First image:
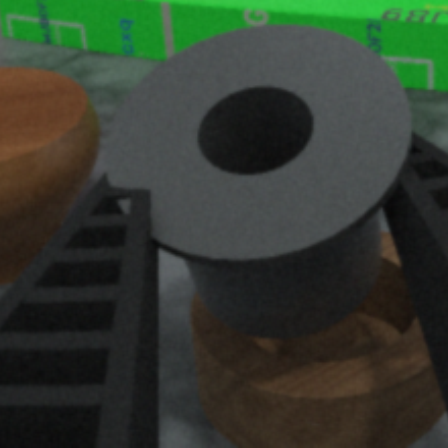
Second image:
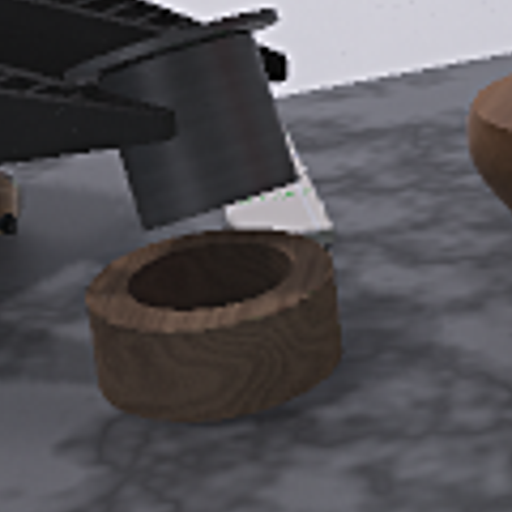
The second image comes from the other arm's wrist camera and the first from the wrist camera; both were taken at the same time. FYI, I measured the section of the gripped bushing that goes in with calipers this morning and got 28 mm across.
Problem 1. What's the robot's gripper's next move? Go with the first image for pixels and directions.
Tilt the gripped bushing's back end 5.4° right and 21.1° away from the camera, pivoting on its leading end. Shift the gripped bushing 6.0 mm right and 1.3 mm away from the camera. Then slide it straight in.
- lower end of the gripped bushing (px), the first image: (286, 256)
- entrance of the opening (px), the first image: (327, 300)
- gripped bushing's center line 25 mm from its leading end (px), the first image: (261, 152)
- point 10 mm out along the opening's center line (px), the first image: (327, 249)
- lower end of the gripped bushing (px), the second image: (222, 206)
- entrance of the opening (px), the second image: (210, 274)
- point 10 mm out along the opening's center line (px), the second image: (203, 220)
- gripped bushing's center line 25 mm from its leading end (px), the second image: (178, 67)
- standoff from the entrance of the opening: 10.2 mm
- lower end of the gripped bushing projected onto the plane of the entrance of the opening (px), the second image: (229, 260)
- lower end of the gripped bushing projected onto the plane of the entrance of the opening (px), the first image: (288, 307)
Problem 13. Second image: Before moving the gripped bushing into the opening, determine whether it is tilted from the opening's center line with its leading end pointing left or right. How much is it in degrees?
right, 10.0°
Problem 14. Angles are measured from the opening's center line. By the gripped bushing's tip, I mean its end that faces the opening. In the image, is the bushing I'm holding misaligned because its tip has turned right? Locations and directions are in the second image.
Yes
